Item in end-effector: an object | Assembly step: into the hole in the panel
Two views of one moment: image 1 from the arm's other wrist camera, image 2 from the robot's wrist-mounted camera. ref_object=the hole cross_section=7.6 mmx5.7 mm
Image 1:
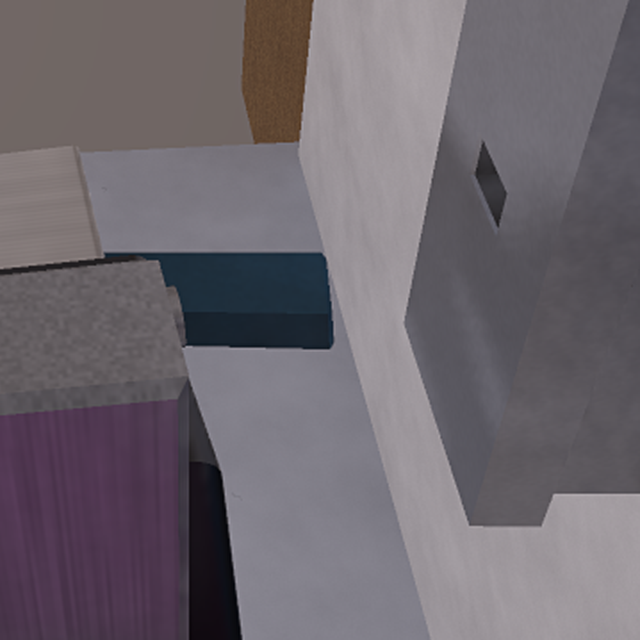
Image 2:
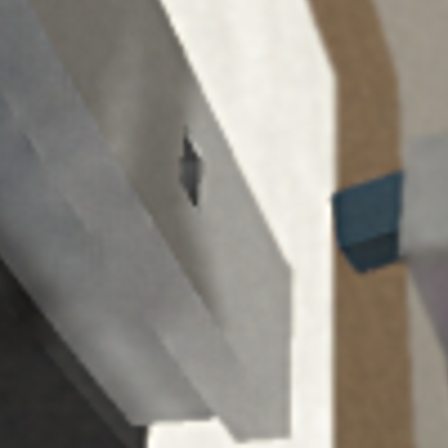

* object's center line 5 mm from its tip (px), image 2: [386, 220]
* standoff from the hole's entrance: 18 mm
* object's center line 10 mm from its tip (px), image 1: [220, 299]
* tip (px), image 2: [341, 235]
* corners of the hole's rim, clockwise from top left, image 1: [479, 136], [505, 193], [495, 231], [471, 174]
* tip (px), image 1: [330, 300]
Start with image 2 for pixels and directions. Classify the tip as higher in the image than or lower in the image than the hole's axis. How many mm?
lower, 9 mm
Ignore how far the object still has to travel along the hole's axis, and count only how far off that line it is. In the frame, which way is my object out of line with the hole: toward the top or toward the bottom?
bottom
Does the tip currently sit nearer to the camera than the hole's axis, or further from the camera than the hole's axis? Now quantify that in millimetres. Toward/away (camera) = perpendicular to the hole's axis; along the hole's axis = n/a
nearer, 9 mm
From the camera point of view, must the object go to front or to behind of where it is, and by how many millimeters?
To behind, 9 mm
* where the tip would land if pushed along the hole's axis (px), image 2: [180, 256]
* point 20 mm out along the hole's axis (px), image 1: [279, 192]
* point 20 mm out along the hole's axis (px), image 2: [363, 144]
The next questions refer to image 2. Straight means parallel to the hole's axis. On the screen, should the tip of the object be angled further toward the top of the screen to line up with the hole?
Yes
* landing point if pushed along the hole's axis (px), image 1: [531, 295]
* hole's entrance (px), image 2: [192, 169]
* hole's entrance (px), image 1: [487, 183]
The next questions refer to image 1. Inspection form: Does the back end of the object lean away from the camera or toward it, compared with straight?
The back end leans 9.3° away from the camera.
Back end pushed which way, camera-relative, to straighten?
Toward the camera.
